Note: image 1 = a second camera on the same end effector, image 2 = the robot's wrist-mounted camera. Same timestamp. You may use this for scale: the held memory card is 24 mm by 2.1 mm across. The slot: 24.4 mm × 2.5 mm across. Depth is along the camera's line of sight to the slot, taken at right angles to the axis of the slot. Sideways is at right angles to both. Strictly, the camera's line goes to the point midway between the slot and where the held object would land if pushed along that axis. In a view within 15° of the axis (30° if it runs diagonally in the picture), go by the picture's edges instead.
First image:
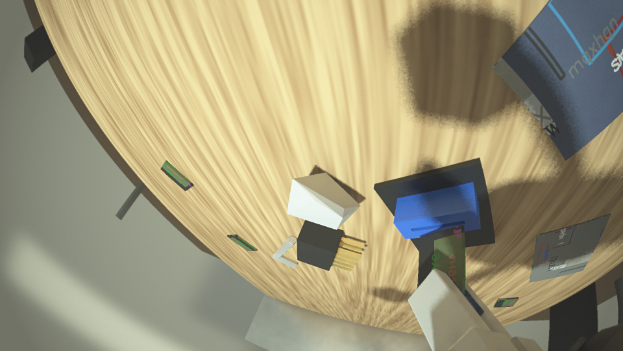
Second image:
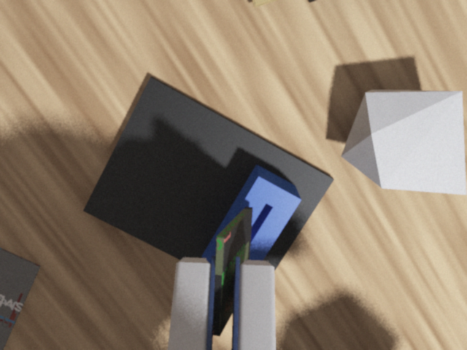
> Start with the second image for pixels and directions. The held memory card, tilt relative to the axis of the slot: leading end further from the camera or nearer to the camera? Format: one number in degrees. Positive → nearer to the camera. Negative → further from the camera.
-8.3
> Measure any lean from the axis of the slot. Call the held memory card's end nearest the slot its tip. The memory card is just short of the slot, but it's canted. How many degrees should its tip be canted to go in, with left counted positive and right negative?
+13.0°
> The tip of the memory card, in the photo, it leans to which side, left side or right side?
right
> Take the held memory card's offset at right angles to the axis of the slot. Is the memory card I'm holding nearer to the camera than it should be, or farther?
It's farther than it should be.
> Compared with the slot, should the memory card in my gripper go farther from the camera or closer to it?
It should go closer to the camera.
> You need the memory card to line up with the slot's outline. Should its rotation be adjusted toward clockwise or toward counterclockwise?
It should be adjusted toward clockwise.
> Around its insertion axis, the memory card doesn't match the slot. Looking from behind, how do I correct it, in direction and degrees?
Clockwise by 26.9°
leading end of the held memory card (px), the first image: (440, 232)
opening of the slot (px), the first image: (437, 226)
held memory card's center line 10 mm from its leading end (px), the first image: (440, 256)
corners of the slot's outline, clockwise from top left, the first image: (410, 228), (464, 220), (465, 223), (412, 231)
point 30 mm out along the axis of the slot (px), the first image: (430, 295)
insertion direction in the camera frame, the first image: [0.34, -0.73, 0.59]
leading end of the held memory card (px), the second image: (247, 246)
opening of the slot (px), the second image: (249, 238)
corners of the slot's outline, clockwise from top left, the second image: (266, 203), (273, 207), (232, 271), (225, 268)
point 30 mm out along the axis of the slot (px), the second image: (252, 289)
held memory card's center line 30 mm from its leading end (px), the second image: (220, 284)
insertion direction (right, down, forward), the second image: [0.01, -0.27, 0.96]
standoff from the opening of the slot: 3.0 mm
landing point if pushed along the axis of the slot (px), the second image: (246, 242)
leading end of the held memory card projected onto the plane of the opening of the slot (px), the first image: (440, 226)
